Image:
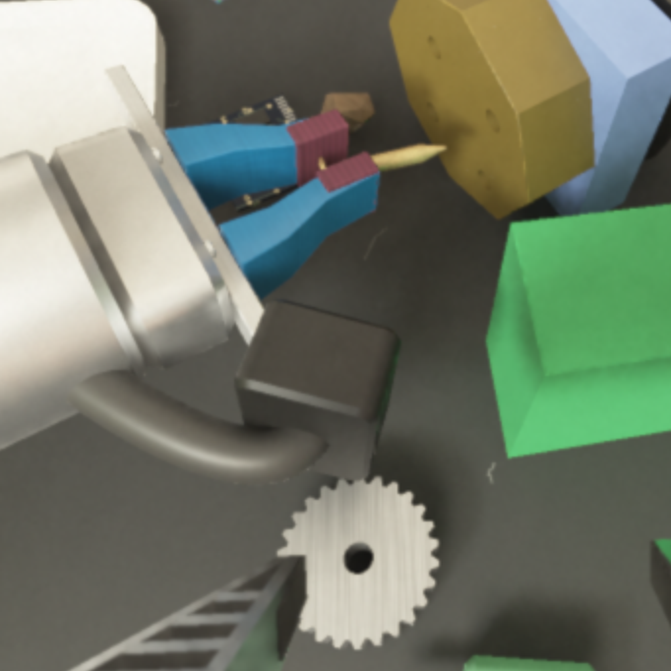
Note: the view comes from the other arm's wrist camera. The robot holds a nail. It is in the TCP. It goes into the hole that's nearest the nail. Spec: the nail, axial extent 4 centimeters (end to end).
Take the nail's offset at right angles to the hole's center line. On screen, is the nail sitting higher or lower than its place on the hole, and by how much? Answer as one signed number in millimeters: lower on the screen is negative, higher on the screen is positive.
-1.0 mm

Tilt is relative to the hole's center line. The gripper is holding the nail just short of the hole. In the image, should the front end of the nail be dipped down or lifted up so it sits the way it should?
up

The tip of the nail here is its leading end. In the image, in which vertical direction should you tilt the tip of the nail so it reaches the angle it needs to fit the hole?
Up

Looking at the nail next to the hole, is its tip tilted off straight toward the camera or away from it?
Its tip is tilted off toward the camera.

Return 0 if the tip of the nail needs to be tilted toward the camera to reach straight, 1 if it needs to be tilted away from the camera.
1
